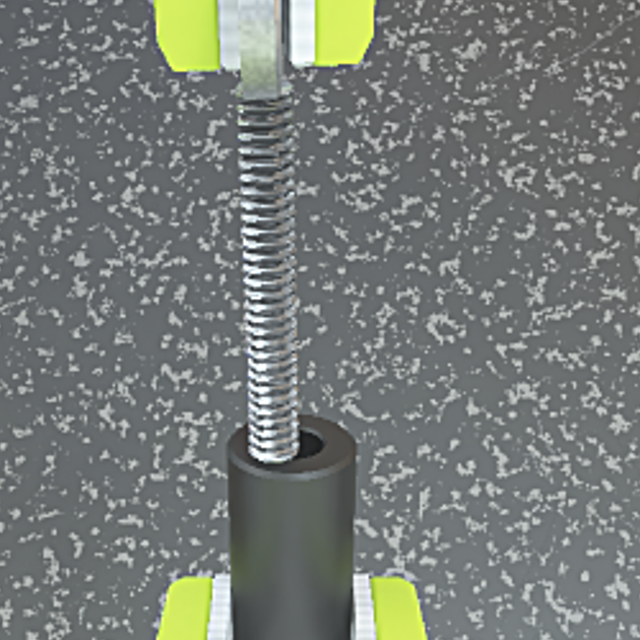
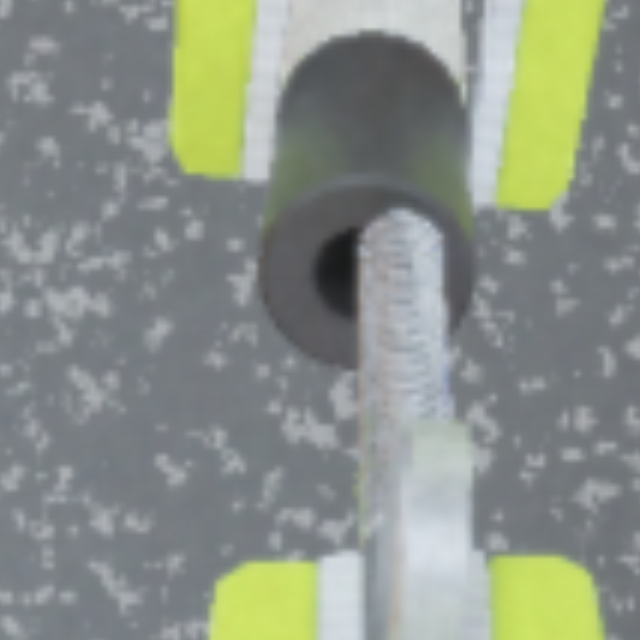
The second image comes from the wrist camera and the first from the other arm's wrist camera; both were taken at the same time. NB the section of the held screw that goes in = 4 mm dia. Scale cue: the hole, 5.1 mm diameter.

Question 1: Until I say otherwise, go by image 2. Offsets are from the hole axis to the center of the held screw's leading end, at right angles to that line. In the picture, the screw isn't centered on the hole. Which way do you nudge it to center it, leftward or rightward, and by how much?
Leftward, 1.6 mm
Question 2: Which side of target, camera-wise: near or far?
Near.
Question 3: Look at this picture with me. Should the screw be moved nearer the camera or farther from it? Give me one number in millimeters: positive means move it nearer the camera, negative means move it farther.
-1.8 mm
